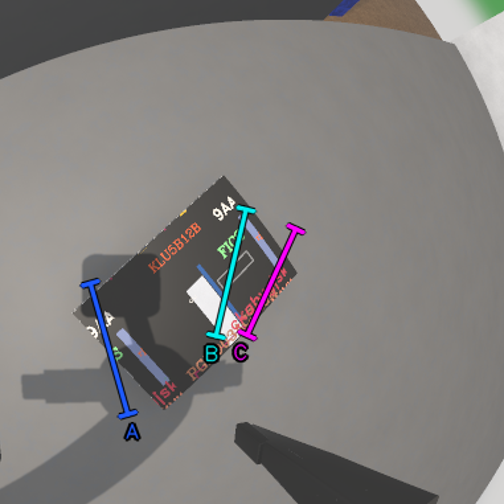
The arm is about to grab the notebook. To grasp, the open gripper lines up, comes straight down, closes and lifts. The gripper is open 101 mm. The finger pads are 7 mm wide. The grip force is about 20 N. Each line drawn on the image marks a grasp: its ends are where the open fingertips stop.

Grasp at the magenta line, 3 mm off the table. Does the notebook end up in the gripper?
No
